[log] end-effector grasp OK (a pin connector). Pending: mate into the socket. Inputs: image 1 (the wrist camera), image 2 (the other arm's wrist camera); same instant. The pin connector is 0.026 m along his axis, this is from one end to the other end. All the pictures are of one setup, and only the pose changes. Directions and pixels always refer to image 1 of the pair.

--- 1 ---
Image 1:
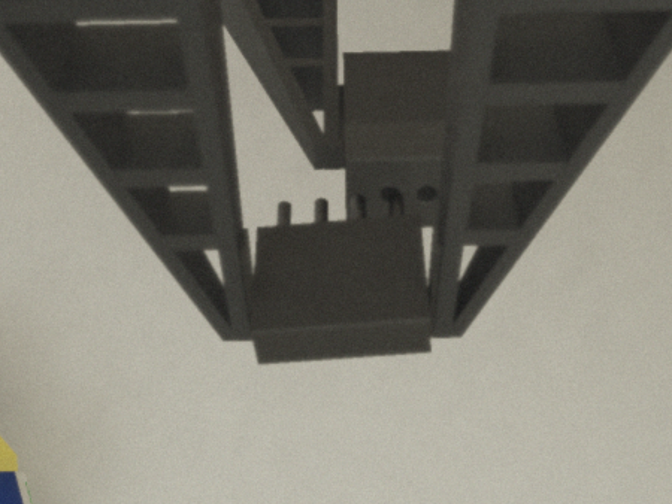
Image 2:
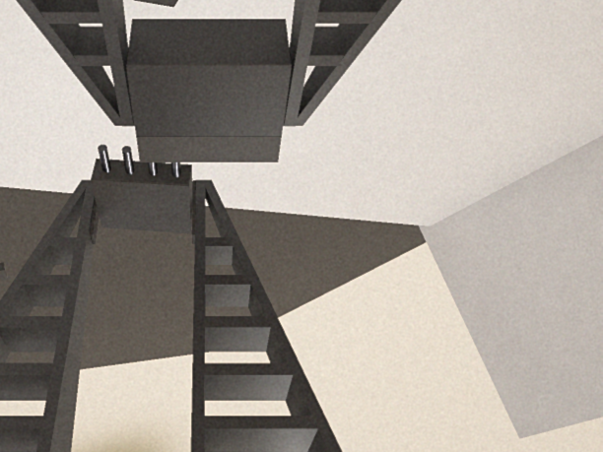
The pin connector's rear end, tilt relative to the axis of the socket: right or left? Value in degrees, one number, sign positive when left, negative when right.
0

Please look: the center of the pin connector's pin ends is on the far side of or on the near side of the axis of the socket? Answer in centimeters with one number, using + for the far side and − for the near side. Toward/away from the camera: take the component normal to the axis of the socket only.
-0.20

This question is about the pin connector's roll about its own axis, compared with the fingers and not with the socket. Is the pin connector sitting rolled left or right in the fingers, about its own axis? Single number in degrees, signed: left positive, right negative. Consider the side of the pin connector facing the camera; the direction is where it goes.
5

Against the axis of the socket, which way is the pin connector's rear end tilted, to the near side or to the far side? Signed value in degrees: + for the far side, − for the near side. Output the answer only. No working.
0

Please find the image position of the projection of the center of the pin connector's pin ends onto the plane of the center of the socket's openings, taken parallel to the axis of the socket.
(339, 192)

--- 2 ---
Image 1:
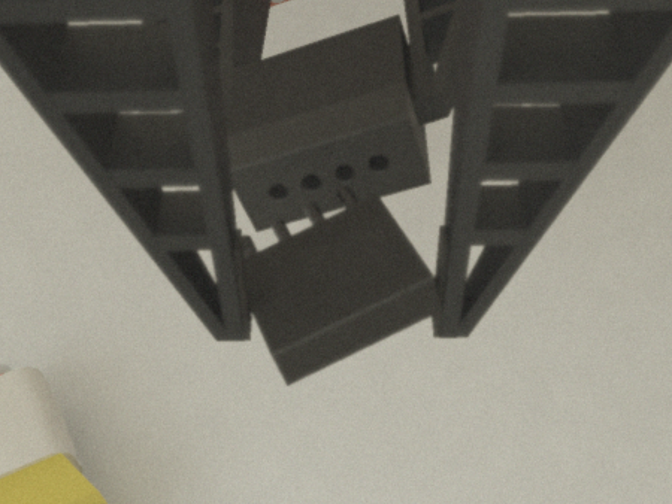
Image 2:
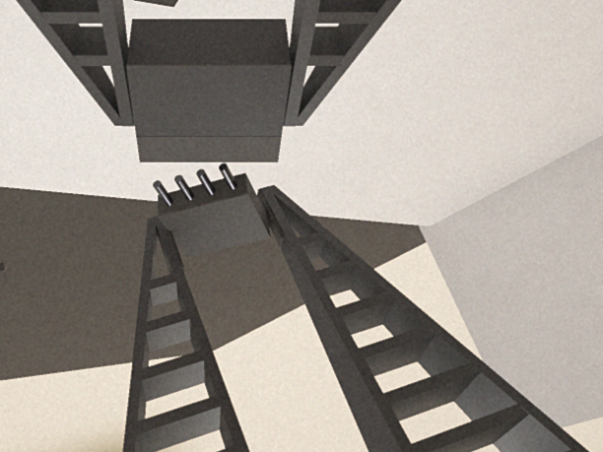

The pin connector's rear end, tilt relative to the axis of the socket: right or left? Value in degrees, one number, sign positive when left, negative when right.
-18

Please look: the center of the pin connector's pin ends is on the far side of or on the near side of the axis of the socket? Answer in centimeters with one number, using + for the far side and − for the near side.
-0.05

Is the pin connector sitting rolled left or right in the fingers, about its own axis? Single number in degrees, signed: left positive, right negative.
17

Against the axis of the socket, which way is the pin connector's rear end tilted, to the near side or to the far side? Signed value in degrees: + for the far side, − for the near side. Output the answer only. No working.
-7

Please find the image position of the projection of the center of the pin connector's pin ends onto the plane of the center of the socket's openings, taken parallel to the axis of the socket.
(295, 175)

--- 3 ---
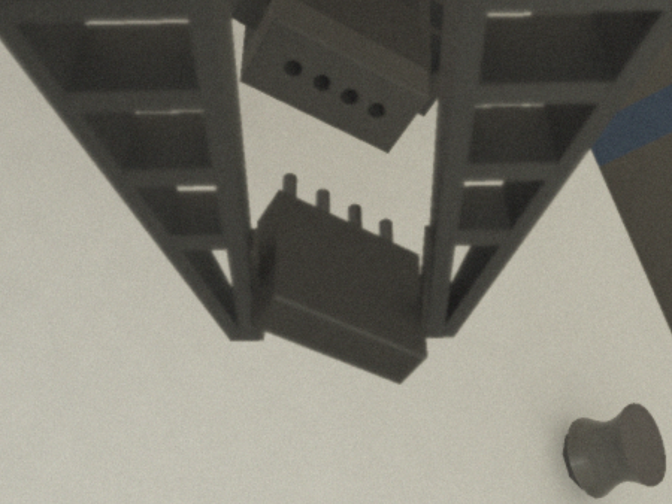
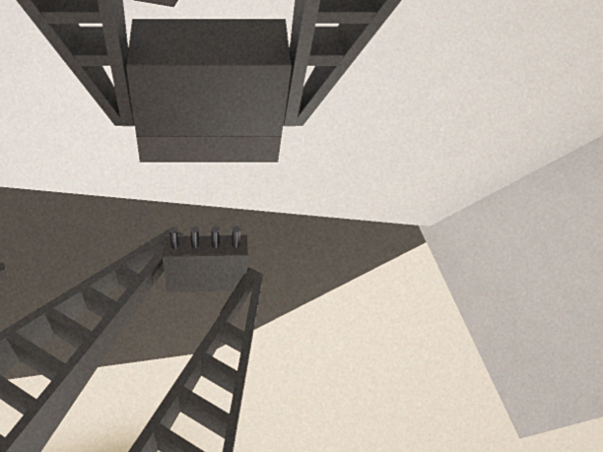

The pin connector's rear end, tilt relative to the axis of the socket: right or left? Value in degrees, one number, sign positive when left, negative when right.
0

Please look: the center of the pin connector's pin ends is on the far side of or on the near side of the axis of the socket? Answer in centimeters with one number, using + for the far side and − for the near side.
-0.23

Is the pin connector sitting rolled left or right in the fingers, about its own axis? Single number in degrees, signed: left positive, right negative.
-32

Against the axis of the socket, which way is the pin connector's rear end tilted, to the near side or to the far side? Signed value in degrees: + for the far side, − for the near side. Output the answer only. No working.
0

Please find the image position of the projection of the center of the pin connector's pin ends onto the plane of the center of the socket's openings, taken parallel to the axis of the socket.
(337, 77)

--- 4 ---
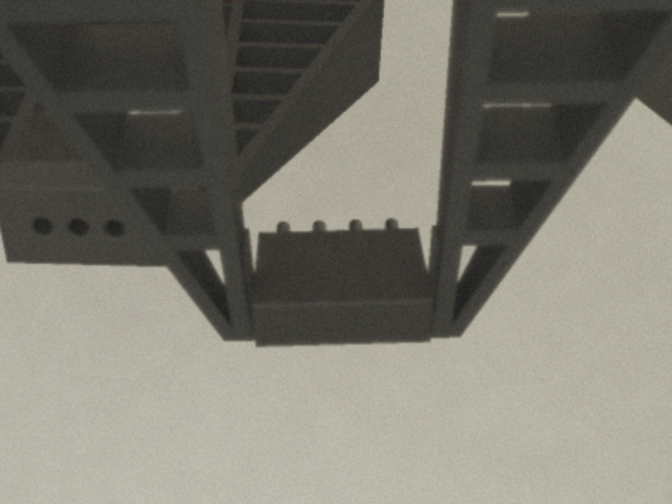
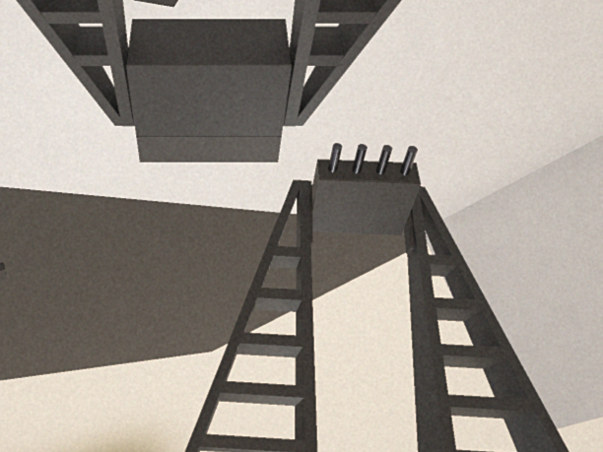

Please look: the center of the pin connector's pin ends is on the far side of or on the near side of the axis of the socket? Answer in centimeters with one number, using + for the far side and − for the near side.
-0.79

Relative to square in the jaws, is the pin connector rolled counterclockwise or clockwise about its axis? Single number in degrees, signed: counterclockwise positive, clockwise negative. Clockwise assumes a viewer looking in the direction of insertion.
0

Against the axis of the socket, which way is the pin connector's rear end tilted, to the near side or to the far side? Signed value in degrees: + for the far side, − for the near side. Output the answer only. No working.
-2

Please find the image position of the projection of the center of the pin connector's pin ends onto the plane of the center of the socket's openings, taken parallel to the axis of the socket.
(337, 225)
